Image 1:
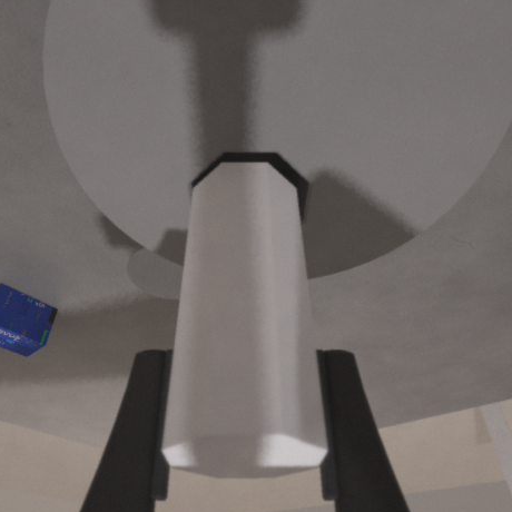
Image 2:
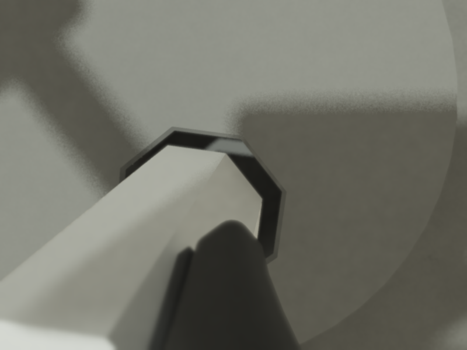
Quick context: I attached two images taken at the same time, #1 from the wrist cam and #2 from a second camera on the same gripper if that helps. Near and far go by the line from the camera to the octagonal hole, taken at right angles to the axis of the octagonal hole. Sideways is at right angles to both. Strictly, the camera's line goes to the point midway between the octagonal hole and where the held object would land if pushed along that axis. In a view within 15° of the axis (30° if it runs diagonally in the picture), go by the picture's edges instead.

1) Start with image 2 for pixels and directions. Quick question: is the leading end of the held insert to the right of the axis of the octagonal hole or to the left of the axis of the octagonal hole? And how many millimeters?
1 mm left

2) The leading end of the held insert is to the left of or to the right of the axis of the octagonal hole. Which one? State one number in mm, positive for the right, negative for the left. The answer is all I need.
-1

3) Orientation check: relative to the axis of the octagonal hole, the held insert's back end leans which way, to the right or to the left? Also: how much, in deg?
0°

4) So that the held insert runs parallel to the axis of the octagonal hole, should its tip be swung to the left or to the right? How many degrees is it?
0°

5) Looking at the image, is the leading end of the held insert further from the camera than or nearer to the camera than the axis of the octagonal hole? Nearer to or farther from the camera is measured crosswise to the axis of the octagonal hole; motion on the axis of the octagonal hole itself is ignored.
further

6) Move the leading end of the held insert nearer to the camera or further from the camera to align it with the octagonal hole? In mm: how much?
1 mm nearer

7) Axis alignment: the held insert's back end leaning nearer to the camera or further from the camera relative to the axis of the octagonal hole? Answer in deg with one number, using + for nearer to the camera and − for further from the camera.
0
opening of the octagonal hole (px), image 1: (249, 203)
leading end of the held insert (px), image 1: (244, 204)
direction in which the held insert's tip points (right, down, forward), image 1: [0.00, -0.79, 0.61]
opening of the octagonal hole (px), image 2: (198, 212)
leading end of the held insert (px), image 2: (190, 216)
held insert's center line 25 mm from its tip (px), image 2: (162, 260)
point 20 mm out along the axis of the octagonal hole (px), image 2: (179, 245)
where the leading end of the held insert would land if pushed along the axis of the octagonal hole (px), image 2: (191, 214)
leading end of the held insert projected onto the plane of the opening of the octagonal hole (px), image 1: (244, 202)

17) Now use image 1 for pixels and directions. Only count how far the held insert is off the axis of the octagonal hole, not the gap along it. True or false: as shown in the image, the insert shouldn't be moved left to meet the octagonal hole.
True
